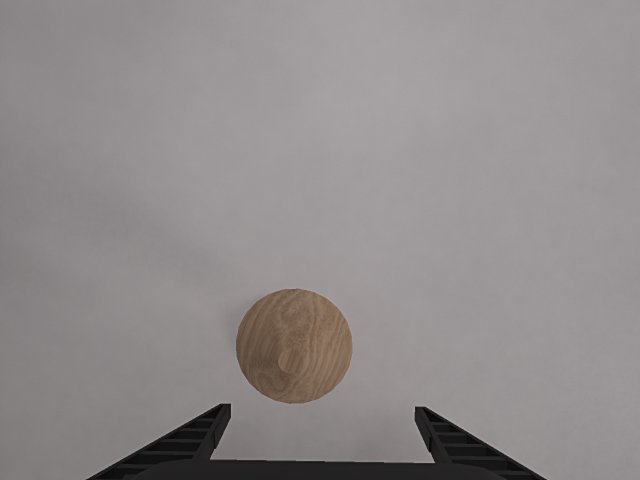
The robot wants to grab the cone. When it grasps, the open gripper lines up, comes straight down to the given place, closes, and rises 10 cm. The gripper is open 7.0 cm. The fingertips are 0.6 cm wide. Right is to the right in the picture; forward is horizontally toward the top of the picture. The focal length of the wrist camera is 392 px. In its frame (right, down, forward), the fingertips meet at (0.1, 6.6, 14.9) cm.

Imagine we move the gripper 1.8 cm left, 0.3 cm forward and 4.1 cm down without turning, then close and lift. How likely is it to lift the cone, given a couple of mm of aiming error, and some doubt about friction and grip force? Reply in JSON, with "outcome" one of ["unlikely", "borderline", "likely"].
{"outcome": "unlikely"}

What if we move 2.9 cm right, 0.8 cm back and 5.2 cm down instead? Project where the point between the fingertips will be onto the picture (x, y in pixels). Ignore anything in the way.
(379, 377)

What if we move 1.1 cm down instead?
(322, 398)
